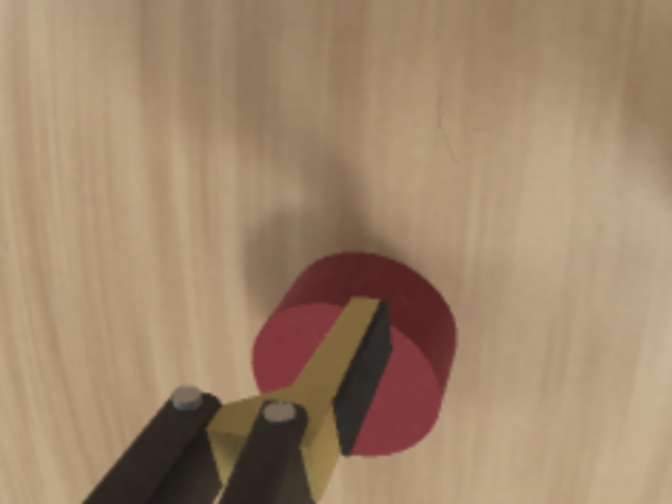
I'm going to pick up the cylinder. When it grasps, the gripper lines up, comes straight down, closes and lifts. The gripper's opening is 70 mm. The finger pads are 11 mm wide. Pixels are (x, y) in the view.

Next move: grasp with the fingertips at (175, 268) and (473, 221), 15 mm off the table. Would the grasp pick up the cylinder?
No.
